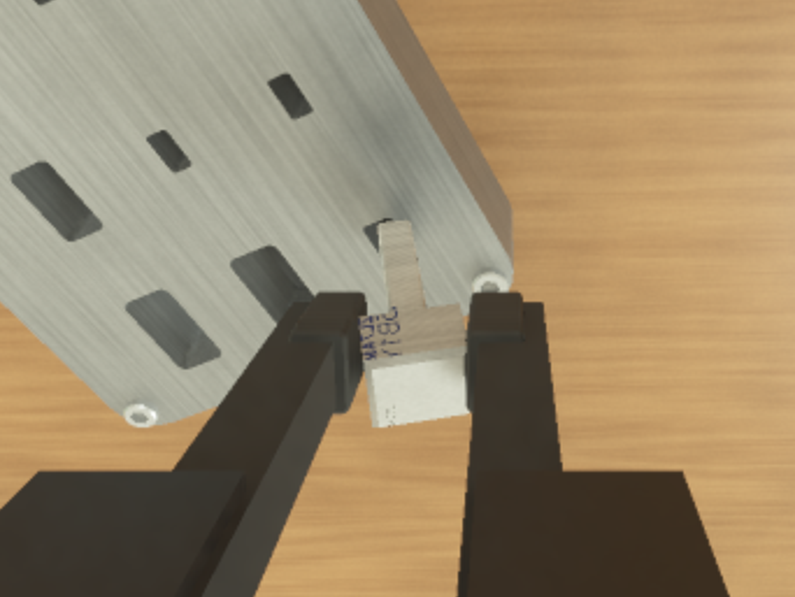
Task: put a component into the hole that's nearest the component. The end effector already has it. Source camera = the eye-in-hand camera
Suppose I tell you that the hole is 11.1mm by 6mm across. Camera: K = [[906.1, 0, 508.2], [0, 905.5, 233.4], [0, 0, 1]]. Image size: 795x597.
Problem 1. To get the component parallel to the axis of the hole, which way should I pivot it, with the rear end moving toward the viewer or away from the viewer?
Toward
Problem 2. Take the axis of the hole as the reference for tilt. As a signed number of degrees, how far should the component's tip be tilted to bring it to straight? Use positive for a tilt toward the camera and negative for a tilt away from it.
-3°
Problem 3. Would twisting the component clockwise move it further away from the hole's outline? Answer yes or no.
Yes
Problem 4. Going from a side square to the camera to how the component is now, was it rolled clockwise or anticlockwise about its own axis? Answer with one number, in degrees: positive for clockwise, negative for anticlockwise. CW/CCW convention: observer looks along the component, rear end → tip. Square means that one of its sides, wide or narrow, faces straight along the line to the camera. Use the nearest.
3
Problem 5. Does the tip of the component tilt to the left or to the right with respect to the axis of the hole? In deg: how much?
Left, 12°
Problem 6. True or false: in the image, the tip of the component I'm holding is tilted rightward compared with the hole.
False
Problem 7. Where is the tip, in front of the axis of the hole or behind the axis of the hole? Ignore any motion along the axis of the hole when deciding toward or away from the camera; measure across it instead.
In front
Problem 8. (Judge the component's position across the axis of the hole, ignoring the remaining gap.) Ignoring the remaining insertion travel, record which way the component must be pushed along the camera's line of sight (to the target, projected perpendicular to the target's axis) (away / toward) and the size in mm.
Away, 3.6 mm
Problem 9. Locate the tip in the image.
(396, 245)
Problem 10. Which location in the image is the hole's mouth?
(391, 245)
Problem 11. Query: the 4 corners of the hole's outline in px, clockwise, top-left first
(360, 228), (390, 216), (420, 262), (391, 273)
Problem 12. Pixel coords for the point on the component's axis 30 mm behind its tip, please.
(417, 376)
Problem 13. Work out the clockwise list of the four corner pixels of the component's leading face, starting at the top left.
(377, 223), (410, 219), (414, 266), (382, 270)
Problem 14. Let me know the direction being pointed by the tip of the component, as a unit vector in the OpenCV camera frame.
[-0.20, -0.64, 0.74]
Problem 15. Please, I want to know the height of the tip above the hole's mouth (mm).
4.6 mm
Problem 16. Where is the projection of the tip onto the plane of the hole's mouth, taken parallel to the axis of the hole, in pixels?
(398, 230)
